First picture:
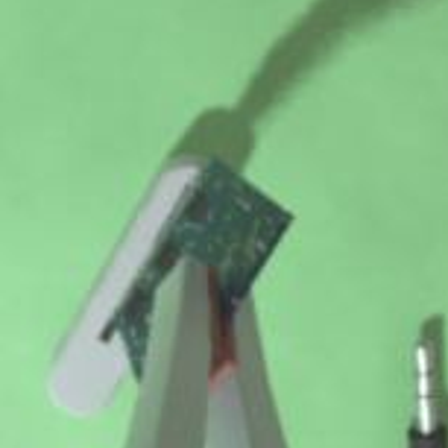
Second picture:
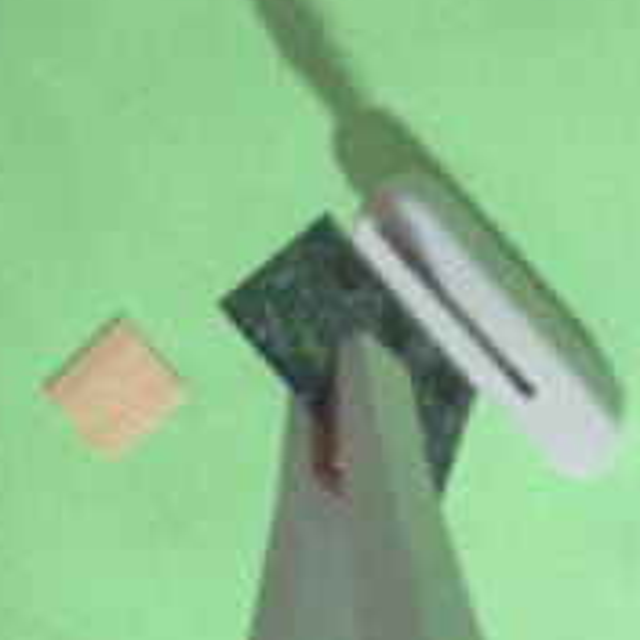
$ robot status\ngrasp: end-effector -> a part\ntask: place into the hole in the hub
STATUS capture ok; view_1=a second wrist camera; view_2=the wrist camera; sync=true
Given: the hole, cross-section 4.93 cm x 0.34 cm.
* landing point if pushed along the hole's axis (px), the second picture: (417,280)
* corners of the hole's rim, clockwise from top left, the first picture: (187,182), (198,188), (107,344), (97,339)
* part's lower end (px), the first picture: (163,236)
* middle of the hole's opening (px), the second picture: (457,313)
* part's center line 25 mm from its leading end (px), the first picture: (182,265)
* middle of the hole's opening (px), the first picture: (146,265)
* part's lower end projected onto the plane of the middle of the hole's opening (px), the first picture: (160,227)

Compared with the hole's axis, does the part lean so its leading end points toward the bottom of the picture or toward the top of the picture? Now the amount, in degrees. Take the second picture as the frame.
down, 5°

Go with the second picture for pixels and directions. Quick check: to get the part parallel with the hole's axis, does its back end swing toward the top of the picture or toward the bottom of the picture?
down

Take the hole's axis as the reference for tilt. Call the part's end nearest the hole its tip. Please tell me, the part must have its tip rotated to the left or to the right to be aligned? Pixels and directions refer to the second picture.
To the right.

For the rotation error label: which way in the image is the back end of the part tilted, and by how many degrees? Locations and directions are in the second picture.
Right, 6°
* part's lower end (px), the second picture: (401,302)
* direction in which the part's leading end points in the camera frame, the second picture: [0.25, -0.23, 0.94]

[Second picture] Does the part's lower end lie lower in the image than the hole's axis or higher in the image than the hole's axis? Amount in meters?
higher, 0.0062 m

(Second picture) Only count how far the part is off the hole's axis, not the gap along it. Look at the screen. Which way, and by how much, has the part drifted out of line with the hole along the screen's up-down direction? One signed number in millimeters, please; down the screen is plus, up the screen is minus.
-6.2 mm
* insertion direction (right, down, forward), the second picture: [0.34, -0.30, 0.89]
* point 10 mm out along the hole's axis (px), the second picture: (445,331)
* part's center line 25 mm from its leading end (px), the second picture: (375,341)
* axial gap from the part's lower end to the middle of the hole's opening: 0.0124 m

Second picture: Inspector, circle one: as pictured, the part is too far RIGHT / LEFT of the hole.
Left

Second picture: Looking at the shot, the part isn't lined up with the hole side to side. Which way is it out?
Left
